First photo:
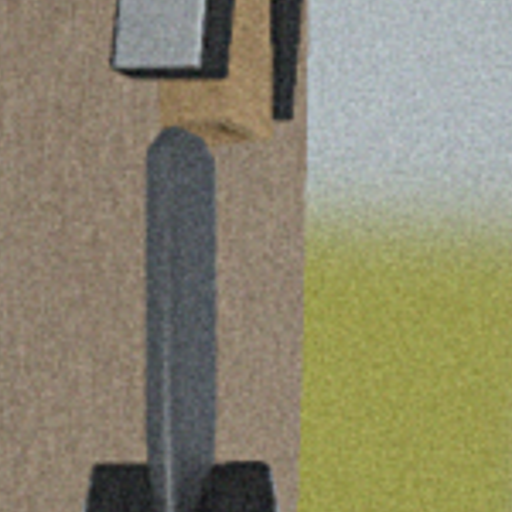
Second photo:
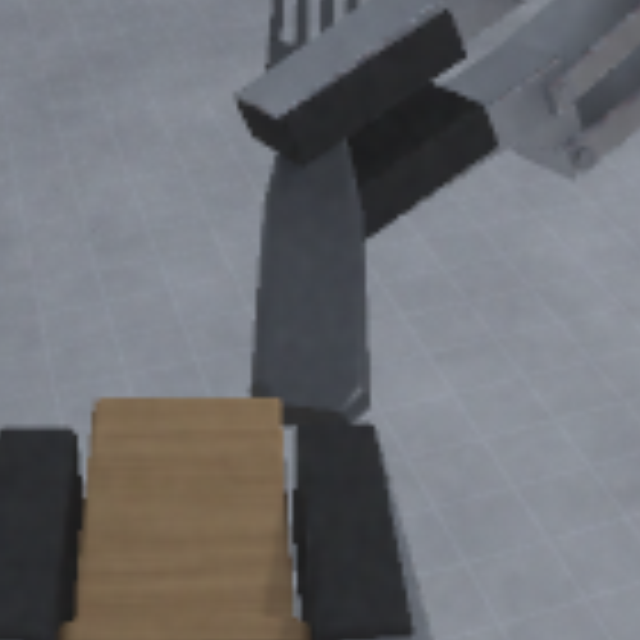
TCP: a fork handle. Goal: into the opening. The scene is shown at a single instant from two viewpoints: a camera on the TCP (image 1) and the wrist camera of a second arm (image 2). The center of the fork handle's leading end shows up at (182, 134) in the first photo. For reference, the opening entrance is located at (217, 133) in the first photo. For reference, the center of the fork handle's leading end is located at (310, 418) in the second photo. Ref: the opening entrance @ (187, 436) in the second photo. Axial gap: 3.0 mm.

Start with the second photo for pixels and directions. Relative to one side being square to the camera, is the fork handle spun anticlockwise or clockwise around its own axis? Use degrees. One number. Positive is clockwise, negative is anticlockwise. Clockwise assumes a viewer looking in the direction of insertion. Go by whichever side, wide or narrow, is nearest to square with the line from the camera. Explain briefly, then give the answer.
Across its leading end, its midline runs from (273, 413) to (346, 423)
Square to the camera, that would run from (273, 418) to (347, 419)
So it's rolled about 9° anticlockwise
Answer: -9
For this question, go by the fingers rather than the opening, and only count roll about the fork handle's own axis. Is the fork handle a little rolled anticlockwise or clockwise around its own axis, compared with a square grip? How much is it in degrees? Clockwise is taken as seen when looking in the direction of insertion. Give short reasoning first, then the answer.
Across its leading end, its midline runs from (273, 413) to (346, 423)
Square in the fingers, that would run from (275, 427) to (345, 409)
So it's rolled about 30° anticlockwise
Answer: anticlockwise, 30°
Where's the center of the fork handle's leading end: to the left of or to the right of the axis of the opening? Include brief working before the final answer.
Leading end at (310, 418), opening at (187, 436)
Gap along the axis ≈ 3.0 mm
Pushed straight in, it lands at (311, 434)
Its miss has a component of 123.9 px to the right
Scale that way ≈ 7.85 px/mm
Offset = 123.9 / 7.85 = 15.8 mm
Answer: right
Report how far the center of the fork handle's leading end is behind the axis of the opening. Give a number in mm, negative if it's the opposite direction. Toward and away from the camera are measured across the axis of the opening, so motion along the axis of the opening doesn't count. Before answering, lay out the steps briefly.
The second photo: leading end at (310, 418), opening at (187, 436)
The first photo: leading end at (182, 134), opening at (217, 133)
Let g be the gap along the axis, d the offset away from the second photo's camera, and s the offset to the right in the second photo
s ≈ 15.8 mm
In the second photo it looks 2.4 mm out along the axis: 0.68 g - 0.73 d + 0.05 s = 2.4
In the first photo it looks 0.1 mm out along the axis: 0.98 g + 0.07 d - 0.19 s = 0.1
Solving: g = 3.1 mm, d = 0.7 mm
Answer: 0.7
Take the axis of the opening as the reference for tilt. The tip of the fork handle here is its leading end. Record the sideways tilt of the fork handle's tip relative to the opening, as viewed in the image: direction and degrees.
Left, 4°
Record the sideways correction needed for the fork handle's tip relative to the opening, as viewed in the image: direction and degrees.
Right, 4°
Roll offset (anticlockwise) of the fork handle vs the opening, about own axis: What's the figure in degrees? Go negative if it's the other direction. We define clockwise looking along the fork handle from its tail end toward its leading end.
8
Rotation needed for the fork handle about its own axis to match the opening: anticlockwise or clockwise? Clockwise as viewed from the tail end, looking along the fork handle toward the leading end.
clockwise
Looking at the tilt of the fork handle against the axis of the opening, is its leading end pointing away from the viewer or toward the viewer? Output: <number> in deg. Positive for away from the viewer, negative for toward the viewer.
1
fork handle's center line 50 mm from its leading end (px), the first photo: (181, 437)
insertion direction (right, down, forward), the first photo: [-0.01, -1.00, 0.00]
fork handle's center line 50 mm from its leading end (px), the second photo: (313, 205)
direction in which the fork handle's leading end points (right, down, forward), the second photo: [-0.04, 0.58, -0.81]
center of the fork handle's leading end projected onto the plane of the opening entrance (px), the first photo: (182, 116)
